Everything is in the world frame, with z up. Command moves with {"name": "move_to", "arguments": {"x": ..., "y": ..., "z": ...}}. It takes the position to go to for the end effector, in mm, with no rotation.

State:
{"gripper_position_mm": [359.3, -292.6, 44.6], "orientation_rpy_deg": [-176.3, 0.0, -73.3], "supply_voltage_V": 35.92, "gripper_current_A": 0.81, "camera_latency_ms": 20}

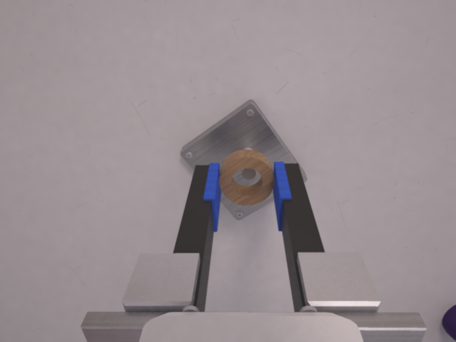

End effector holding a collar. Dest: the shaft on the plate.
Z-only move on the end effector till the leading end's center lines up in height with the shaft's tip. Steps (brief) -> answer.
Now at [359.3, -292.6, 44.6]
Move by [0.0, 0.0, -2.1]
x: 359.3 + 0.0 = 359.3
y: -292.6 + 0.0 = -292.6
z: 44.6 - 2.1 = 42.5
=> {"name": "move_to", "arguments": {"x": 359.3, "y": -292.6, "z": 42.5}}
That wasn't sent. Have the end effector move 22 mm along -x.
{"name": "move_to", "arguments": {"x": 337.3, "y": -292.6, "z": 44.6}}
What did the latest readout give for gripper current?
0.81 A
